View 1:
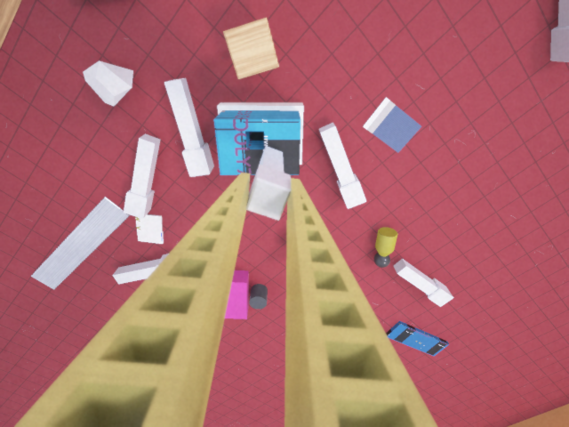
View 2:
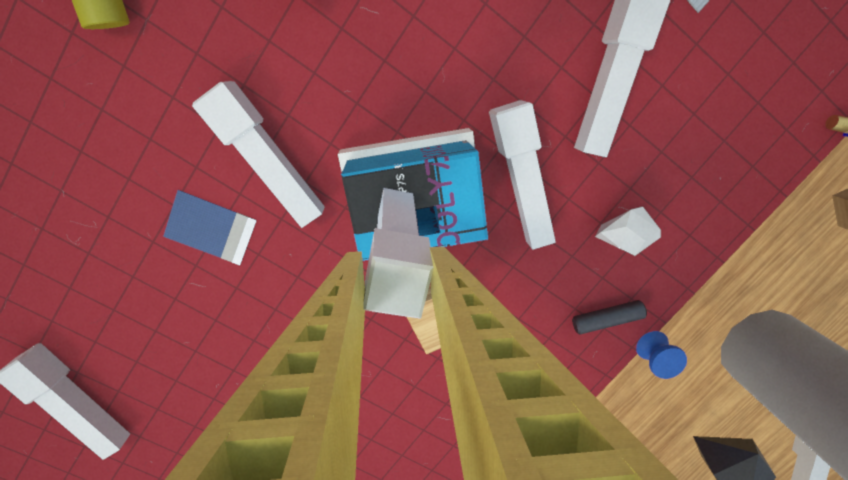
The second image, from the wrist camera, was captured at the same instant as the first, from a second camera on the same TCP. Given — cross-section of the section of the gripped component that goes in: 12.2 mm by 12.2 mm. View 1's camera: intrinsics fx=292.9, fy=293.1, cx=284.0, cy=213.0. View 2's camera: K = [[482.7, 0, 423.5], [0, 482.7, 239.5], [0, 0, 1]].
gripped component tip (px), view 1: (271, 157)
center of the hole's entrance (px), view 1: (255, 140)
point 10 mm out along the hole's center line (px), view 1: (253, 145)
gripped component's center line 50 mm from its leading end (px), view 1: (269, 183)
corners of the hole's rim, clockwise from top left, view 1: (245, 131), (264, 131), (264, 149), (246, 149)
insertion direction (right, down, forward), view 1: [0.00, -0.50, 0.87]
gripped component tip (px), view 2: (395, 204)
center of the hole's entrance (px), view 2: (424, 221)
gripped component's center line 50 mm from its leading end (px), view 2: (396, 256)
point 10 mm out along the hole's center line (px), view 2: (425, 229)
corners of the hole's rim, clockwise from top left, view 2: (407, 210), (436, 205), (440, 232), (412, 237)
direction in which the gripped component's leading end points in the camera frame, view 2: [-0.06, -0.40, 0.92]
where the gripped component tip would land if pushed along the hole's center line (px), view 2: (395, 202)
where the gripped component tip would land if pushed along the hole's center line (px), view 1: (271, 155)
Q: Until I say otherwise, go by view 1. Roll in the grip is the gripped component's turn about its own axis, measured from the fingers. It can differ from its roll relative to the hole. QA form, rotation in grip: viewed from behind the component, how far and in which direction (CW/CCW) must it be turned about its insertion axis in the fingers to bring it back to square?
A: 14° CCW
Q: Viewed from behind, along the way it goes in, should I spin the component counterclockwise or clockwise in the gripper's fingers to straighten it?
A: counterclockwise
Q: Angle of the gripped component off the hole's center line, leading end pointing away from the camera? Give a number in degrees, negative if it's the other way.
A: 3
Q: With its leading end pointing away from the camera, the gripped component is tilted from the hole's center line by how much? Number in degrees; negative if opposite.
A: 3
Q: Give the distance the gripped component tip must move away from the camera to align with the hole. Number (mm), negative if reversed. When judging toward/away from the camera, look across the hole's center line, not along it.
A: -8.0
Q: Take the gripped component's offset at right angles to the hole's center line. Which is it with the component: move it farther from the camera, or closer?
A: Move it closer to the camera, 8.0 mm.
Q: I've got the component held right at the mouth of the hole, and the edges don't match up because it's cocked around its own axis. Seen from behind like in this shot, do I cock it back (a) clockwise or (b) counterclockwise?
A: b
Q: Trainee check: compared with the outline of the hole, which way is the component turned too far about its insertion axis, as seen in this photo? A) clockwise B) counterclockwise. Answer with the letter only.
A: A
